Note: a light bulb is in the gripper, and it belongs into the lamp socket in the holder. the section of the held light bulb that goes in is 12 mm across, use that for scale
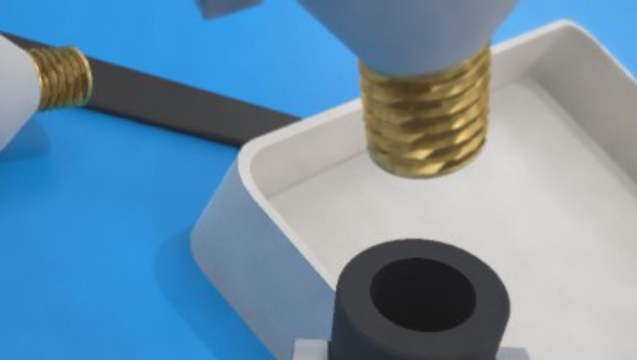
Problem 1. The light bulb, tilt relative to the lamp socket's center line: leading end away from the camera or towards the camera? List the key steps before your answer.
If it were straight, the light bulb would be seen about 57° from end-on
It's seen about 51° from end-on
Its back end leans 57 - 51 = 6° towards the camera, so its leading end points away from the camera
=> Away
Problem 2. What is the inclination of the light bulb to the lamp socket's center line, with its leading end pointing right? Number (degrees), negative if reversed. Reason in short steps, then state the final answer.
Leading end at (426, 142)
10 mm back along its center line: (422, 52)
If it were straight, that would be at (444, 46)
The difference has a component of 20.1 px left
At about 11.27 px/mm, that's 20.1 / 11.27 = 1.8 mm
Its back end leans asin(1.8 / 10) = 10° that way, so its leading end points right
=> +10
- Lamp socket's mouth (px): (422, 293)
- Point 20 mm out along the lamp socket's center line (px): (455, 149)
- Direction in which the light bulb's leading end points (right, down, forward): [0.23, 0.57, 0.79]
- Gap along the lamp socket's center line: 20.1 mm
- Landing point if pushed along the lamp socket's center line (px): (399, 286)
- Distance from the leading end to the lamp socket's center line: 2.9 mm
